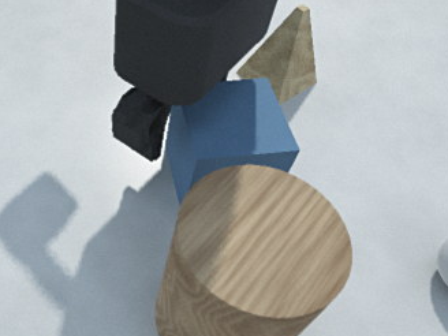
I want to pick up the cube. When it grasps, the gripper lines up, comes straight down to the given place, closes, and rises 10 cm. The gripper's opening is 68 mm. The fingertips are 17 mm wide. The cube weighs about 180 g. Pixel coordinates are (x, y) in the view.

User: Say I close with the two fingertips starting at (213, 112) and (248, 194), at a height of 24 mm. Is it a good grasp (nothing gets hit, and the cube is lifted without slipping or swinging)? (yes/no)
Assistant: yes
